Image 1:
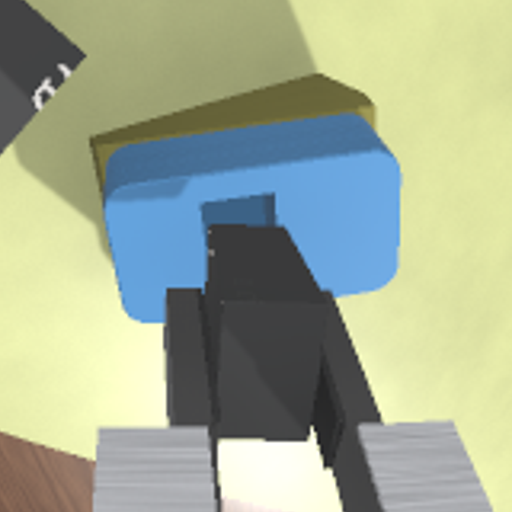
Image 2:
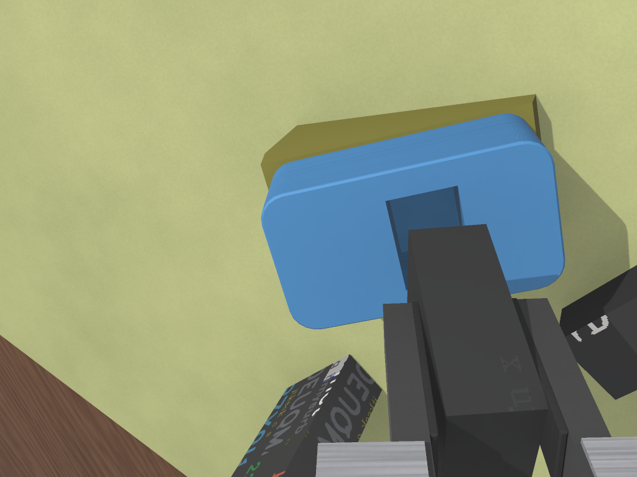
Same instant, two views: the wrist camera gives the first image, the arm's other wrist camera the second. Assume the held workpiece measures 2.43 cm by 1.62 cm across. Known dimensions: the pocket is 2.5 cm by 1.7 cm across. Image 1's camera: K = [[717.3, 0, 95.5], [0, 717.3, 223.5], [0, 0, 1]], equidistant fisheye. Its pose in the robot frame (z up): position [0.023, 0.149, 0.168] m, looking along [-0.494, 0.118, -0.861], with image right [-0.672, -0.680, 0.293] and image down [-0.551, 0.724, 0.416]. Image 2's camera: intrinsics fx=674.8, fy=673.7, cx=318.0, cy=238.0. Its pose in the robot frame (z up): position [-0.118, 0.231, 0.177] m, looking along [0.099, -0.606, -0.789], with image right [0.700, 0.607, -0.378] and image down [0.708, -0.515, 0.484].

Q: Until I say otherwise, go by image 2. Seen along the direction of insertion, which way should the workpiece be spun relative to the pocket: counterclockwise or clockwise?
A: It should be spun counterclockwise.
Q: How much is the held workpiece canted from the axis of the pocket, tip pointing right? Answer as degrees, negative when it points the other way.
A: -0.7
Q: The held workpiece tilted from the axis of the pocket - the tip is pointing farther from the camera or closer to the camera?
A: closer
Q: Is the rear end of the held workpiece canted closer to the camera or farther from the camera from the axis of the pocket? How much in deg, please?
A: 15.2° farther
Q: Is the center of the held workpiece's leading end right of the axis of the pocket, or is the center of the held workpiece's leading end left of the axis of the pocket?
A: right
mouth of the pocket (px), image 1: (242,245)
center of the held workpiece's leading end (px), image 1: (243,279)
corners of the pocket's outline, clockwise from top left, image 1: (199,203), (274,192), (280,283), (211,293)
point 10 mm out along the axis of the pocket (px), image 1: (247,268)
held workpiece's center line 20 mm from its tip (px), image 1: (252,313)
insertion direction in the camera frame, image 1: [0.04, -0.49, 0.87]
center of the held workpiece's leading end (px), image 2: (444,268)
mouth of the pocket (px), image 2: (430,240)
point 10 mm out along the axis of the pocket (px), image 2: (435,259)
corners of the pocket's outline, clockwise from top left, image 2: (385,201), (457,185), (474,277), (406,290)
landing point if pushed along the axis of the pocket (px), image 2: (437,239)
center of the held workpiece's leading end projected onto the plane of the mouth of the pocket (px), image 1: (235,245)
